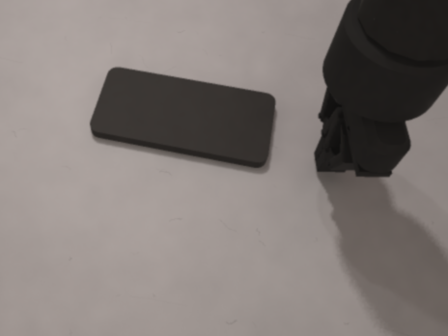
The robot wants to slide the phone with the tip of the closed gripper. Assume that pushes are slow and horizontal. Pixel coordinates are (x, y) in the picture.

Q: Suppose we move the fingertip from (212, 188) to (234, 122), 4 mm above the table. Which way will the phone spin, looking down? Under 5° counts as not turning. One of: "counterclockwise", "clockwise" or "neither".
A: counterclockwise
